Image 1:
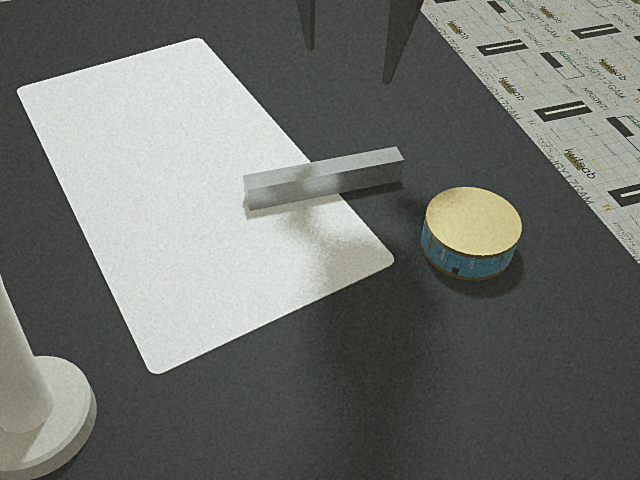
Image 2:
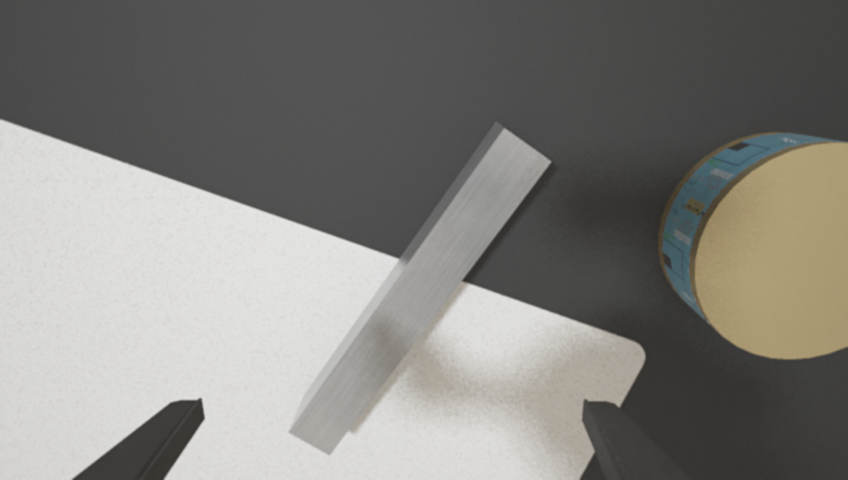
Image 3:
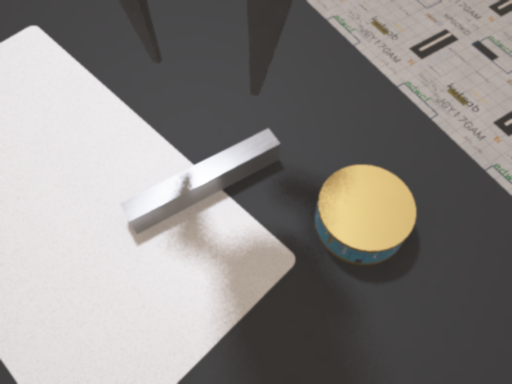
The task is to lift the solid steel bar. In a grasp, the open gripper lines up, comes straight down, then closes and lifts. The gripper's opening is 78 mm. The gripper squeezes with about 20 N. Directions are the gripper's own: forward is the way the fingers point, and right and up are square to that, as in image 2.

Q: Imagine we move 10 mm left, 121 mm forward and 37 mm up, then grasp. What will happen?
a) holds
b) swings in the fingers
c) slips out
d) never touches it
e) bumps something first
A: e

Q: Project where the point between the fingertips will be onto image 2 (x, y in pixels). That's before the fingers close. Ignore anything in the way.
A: (389, 148)
